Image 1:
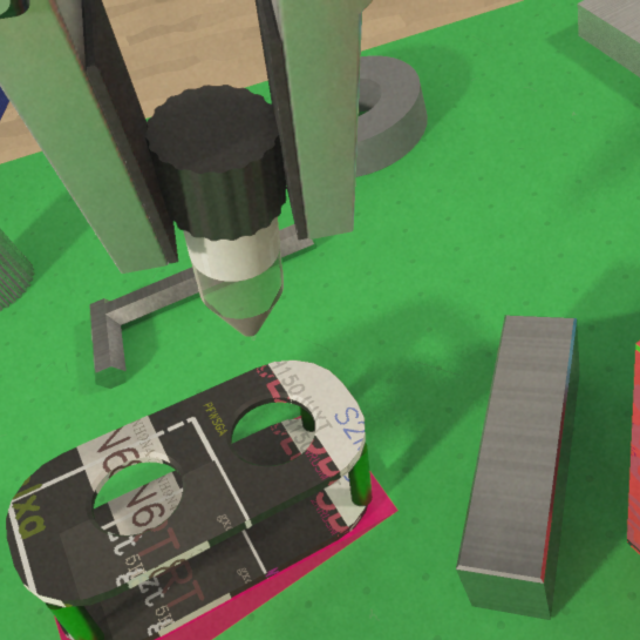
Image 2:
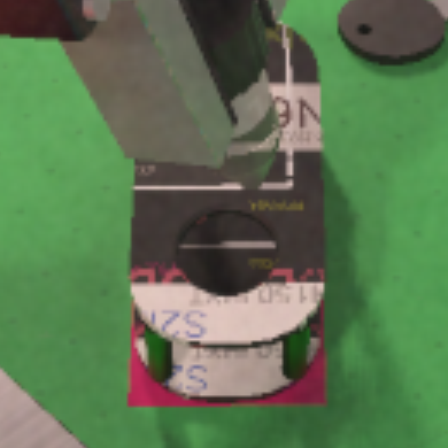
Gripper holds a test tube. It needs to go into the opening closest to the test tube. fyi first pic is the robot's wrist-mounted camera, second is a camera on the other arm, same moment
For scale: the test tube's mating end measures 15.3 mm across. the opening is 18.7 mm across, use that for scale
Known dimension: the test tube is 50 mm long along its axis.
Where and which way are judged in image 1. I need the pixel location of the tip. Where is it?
[249, 328]
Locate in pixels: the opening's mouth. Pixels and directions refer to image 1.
[272, 427]
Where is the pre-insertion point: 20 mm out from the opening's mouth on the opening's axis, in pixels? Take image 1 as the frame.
[257, 365]
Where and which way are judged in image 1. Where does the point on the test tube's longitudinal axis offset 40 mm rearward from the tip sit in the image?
[222, 177]
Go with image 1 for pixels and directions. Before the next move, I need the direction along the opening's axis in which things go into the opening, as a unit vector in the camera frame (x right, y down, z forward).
[0.05, 0.70, 0.72]
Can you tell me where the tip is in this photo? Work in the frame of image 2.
[252, 181]
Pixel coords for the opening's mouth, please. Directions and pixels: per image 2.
[227, 250]
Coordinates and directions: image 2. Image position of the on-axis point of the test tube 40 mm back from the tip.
[205, 43]
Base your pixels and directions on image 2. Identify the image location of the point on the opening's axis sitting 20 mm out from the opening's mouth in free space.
[227, 193]
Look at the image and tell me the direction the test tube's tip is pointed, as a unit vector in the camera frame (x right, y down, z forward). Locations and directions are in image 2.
[0.15, 0.66, 0.74]
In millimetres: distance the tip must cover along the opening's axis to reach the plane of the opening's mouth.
25.9 mm
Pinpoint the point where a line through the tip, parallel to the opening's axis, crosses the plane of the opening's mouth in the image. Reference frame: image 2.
[251, 256]
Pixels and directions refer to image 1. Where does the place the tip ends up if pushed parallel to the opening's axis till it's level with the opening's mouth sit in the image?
[269, 412]
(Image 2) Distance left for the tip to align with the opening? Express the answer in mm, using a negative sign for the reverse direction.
4.4
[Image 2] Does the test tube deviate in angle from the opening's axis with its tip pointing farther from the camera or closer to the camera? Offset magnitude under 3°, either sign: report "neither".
neither
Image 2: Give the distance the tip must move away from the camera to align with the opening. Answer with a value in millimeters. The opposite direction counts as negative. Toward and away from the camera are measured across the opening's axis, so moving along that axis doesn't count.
1.3
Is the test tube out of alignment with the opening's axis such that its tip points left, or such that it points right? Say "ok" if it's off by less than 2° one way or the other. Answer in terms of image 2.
right
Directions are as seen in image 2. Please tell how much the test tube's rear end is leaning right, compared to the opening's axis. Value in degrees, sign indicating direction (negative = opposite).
-11
